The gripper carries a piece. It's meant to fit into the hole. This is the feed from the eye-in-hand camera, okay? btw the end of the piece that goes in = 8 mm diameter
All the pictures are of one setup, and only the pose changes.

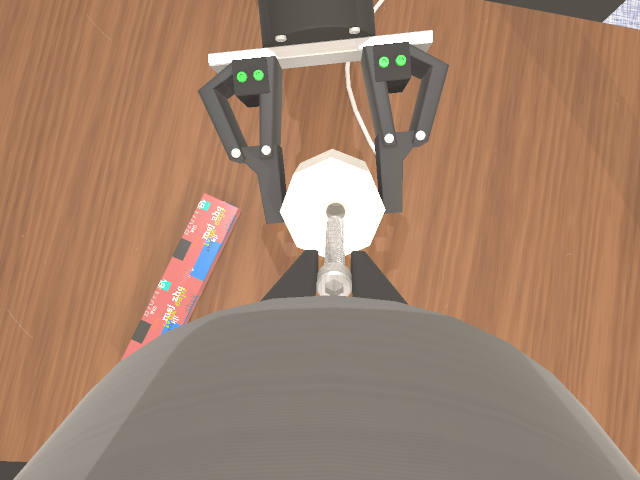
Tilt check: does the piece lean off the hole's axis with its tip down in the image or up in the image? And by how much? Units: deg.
up, 8°
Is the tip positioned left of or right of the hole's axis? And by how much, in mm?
0 mm
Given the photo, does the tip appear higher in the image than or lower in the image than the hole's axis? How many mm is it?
lower, 2 mm
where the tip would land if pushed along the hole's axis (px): (335, 216)
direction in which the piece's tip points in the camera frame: [0.04, -0.42, 0.90]

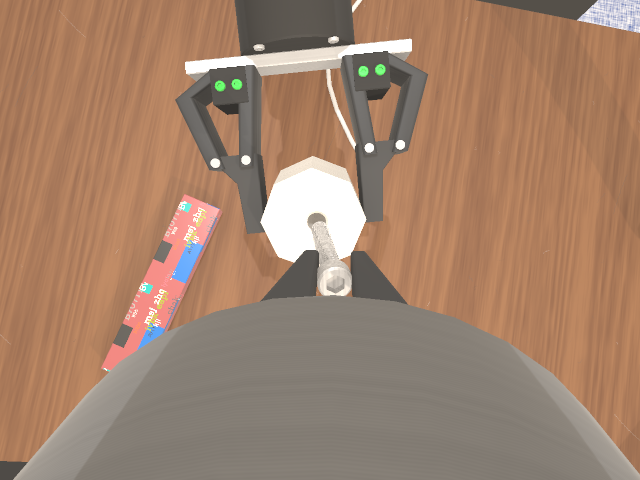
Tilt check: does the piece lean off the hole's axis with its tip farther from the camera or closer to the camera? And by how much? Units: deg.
closer, 3°
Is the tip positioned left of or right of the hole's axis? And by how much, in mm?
right, 2 mm
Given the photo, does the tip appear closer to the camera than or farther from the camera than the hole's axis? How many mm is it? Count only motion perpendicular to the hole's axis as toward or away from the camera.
0 mm
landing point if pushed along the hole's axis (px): (319, 222)
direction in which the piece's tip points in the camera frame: [-0.09, -0.35, 0.93]

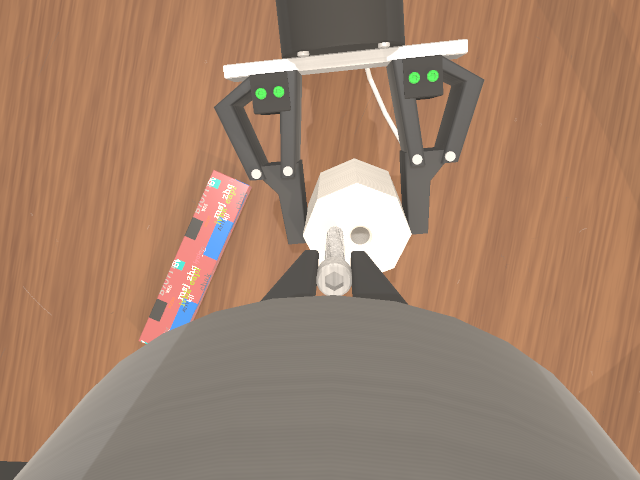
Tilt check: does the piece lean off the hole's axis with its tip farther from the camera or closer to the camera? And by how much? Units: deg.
farther, 9°
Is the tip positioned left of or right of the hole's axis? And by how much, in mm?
left, 12 mm
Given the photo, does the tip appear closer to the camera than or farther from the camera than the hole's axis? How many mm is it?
closer, 3 mm
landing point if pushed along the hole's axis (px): (335, 231)
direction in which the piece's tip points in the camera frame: [0.04, -0.29, 0.96]

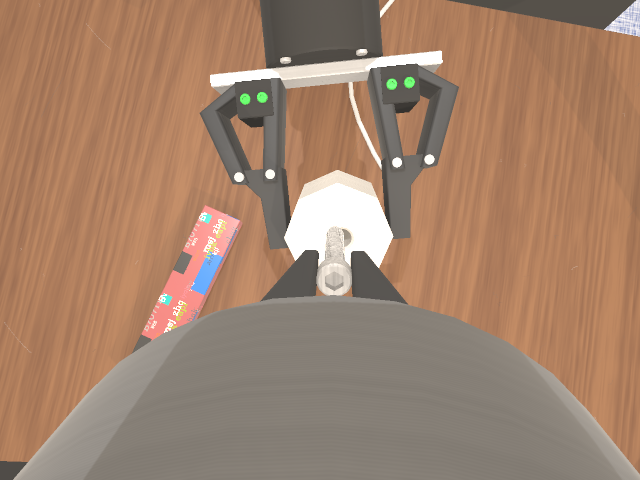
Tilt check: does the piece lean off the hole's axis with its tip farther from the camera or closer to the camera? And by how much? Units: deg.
0°
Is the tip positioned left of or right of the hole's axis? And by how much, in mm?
left, 3 mm
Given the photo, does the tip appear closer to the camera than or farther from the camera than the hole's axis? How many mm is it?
closer, 3 mm
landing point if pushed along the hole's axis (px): (335, 233)
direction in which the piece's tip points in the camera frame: [0.04, -0.29, 0.96]

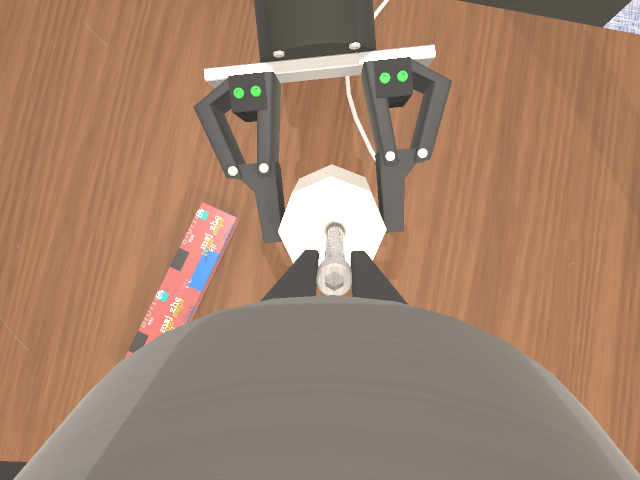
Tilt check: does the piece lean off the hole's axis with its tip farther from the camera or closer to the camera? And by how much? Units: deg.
0°
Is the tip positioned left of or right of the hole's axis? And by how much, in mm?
0 mm
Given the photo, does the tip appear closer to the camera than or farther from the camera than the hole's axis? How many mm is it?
0 mm
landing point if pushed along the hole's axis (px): (335, 232)
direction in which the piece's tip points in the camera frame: [0.04, -0.29, 0.96]
